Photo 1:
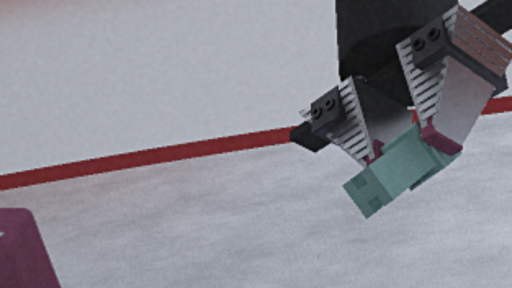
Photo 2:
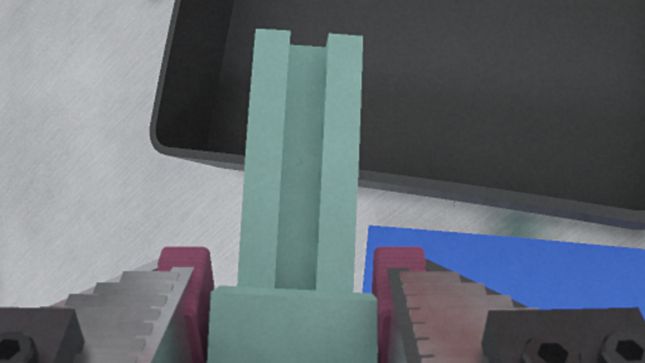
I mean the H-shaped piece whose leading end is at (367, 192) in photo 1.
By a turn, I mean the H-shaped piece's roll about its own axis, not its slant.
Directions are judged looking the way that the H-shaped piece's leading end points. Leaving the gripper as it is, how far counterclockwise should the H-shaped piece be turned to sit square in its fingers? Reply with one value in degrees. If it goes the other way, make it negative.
4.6

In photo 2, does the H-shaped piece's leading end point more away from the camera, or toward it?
away
